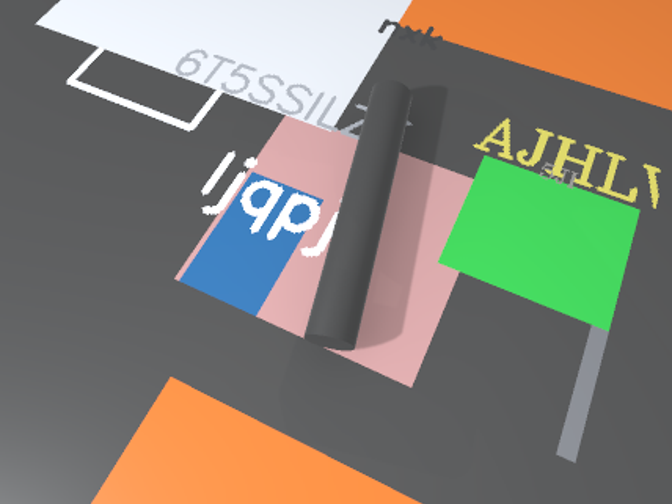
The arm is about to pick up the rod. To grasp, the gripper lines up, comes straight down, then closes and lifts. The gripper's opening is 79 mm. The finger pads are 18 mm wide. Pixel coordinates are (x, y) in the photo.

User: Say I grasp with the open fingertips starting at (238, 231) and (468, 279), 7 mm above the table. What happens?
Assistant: It's held firmly, and lifts cleanly.
